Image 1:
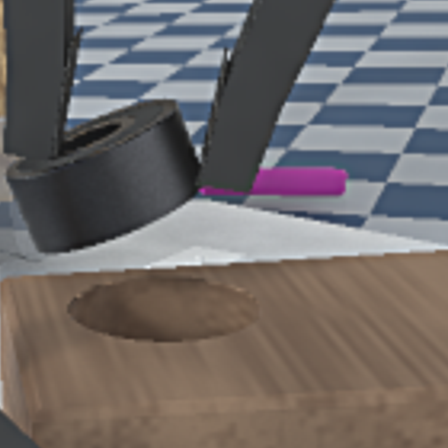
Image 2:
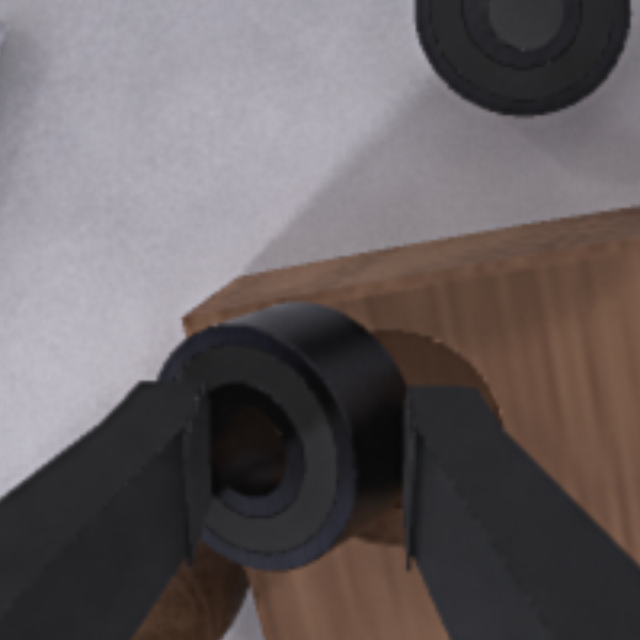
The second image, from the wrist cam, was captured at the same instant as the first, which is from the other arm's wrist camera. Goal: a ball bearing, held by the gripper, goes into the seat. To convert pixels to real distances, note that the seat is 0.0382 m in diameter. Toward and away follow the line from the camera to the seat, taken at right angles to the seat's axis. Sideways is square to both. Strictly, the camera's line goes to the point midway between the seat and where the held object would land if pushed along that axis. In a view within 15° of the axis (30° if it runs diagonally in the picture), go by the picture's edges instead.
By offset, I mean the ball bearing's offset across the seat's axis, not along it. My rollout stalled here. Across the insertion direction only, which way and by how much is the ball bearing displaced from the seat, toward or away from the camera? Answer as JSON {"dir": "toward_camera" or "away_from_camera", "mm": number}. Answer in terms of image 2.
{"dir": "toward_camera", "mm": 2.7}
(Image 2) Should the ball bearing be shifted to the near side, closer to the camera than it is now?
No
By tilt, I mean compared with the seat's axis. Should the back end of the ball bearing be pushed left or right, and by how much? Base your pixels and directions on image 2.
Right, 18°
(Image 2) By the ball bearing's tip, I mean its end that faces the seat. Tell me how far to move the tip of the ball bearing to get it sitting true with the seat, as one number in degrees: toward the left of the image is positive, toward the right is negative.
18°
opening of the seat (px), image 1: (163, 307)
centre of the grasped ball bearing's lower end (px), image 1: (118, 212)
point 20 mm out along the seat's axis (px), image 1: (166, 214)
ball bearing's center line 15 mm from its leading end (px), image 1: (92, 147)
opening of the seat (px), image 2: (392, 441)
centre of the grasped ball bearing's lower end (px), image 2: (311, 420)
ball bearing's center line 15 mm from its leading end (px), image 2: (255, 446)
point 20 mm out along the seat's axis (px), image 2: (372, 481)
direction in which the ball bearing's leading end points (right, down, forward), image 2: [0.51, -0.30, 0.81]
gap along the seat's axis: 17.8 mm
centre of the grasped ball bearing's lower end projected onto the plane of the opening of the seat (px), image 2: (334, 388)
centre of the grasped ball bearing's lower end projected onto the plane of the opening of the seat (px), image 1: (117, 292)
